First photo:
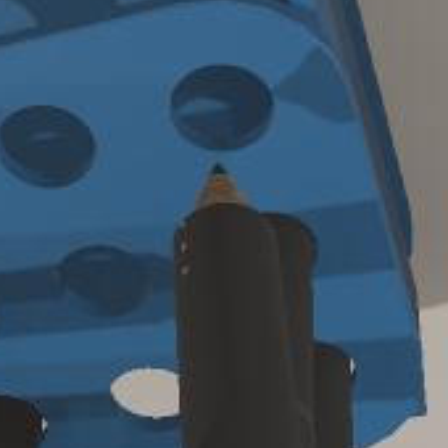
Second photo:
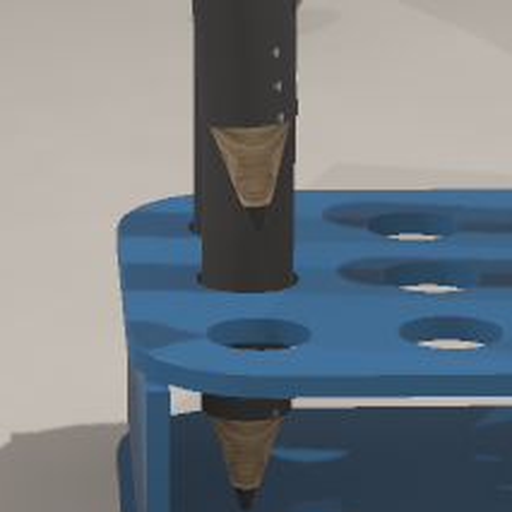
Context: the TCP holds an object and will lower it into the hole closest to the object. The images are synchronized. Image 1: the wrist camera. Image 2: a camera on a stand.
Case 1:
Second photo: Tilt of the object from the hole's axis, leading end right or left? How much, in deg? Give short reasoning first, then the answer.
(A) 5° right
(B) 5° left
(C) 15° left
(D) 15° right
Leading end at (258, 231)
20 mm back along its center line: (247, 79)
If it were straight, that would be at (259, 80)
The difference has a component of 12.8 px left
At about 7.81 px/mm, that's 12.8 / 7.81 = 1.6 mm
Its rear end leans asin(1.6 / 20) = 5° that way, so its leading end points right
Answer: A

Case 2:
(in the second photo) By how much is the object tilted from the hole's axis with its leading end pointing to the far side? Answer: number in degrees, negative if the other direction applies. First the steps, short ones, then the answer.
If it were straight, the object would be seen about 74° from end-on
It's seen about 76° from end-on
Its rear end leans 76 - 74 = 2° to the far side, so its leading end points to the near side
Answer: -2

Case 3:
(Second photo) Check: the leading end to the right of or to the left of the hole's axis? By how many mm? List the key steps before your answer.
Leading end at (258, 231), hole at (258, 334)
Gap along the axis ≈ 14.1 mm
Pushed straight in, it lands at (257, 335)
Its miss has a component of 1.6 px left
Scale that way ≈ 7.64 px/mm
Offset = 1.6 / 7.64 = 0.2 mm
Answer: 0.2 mm left
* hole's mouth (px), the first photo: (221, 108)
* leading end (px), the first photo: (218, 167)
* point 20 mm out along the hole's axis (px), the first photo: (215, 199)
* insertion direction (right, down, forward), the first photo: [0.10, -0.66, 0.74]
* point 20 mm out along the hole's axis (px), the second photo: (260, 186)
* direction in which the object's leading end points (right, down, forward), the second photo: [0.08, 0.94, 0.32]
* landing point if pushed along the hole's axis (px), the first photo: (222, 104)
